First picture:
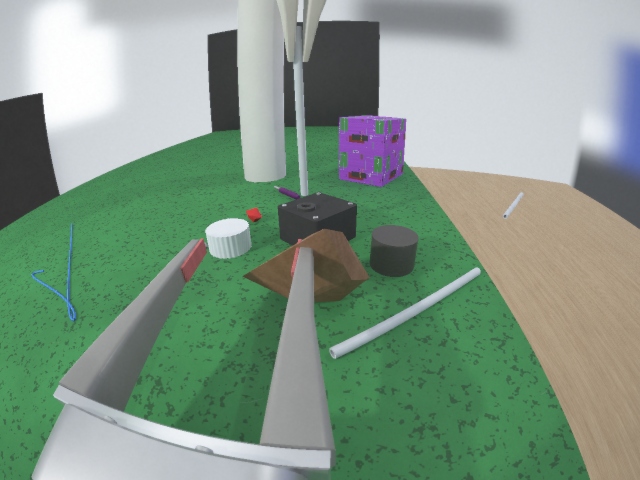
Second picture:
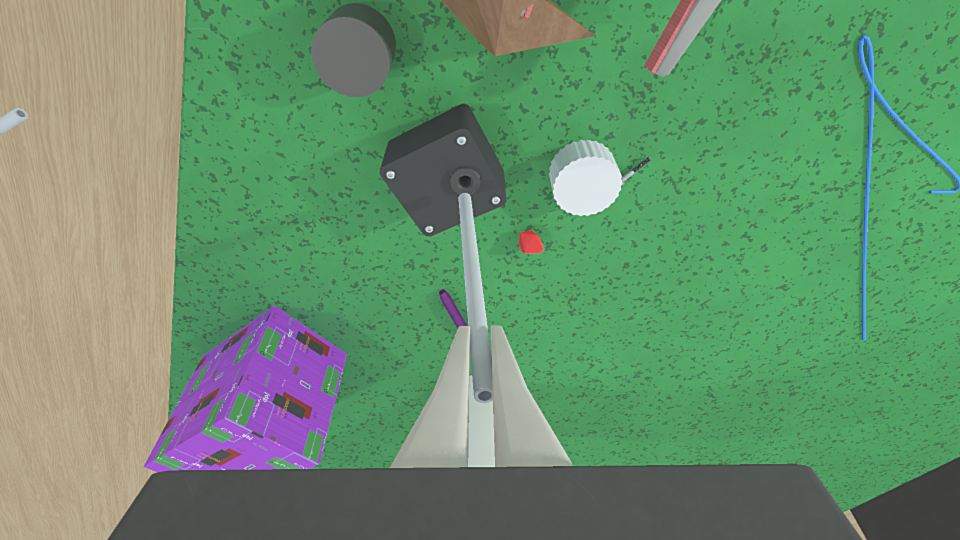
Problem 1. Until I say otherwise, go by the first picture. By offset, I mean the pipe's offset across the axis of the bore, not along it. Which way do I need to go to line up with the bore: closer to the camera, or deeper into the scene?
Closer to the camera.
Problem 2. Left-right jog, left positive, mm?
-1.0 mm
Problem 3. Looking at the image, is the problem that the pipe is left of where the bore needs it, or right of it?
It's left of it.
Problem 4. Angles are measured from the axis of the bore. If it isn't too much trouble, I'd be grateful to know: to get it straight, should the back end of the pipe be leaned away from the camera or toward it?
Away
